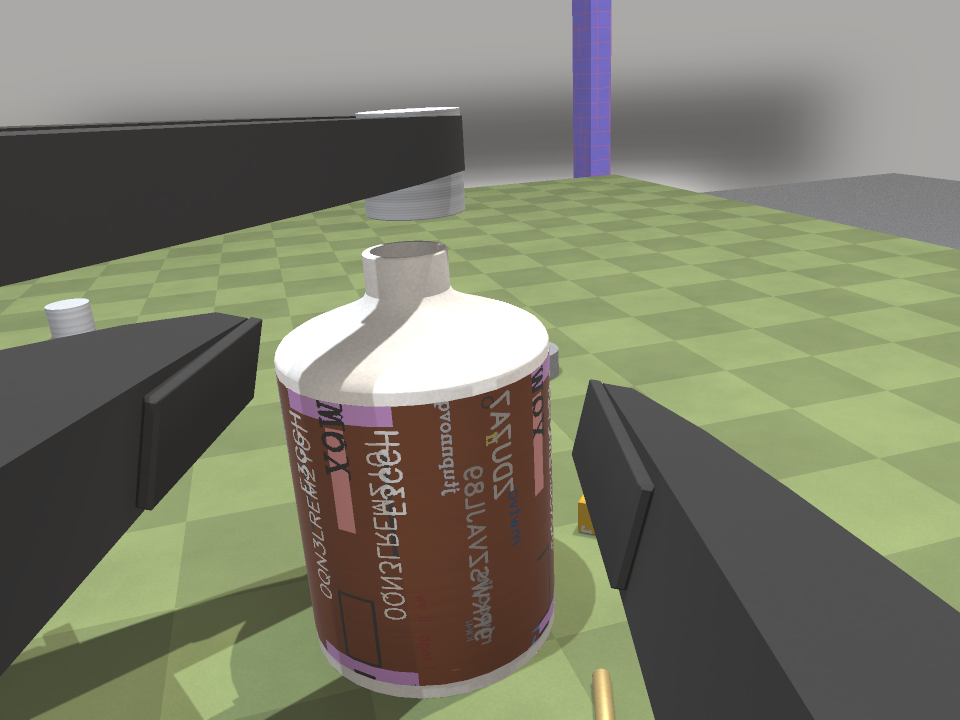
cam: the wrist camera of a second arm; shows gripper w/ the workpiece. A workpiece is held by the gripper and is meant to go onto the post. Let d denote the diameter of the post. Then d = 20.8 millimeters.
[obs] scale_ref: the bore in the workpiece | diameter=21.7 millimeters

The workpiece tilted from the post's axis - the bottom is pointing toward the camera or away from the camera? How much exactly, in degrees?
0°

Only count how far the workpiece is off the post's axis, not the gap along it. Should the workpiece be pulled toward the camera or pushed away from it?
pulled

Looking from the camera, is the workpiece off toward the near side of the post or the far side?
Far side

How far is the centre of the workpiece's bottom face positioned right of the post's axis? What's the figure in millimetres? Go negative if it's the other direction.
4

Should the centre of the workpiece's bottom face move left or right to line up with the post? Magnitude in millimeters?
4 mm left

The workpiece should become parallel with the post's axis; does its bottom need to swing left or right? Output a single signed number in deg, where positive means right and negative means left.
0

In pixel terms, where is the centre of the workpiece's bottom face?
(415, 212)

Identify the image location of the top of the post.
(404, 249)

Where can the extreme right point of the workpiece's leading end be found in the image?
(465, 208)

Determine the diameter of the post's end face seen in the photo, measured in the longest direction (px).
83

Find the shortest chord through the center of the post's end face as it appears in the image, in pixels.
17

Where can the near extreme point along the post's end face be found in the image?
(405, 257)

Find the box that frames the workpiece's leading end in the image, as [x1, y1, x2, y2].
[366, 204, 465, 221]

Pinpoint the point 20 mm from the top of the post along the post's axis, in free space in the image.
(397, 164)

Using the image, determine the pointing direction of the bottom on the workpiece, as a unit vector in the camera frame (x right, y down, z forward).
[0.05, 0.93, 0.35]

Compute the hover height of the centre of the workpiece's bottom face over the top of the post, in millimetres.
6

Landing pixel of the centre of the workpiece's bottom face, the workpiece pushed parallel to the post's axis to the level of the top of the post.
(417, 236)

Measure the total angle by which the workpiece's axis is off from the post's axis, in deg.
0
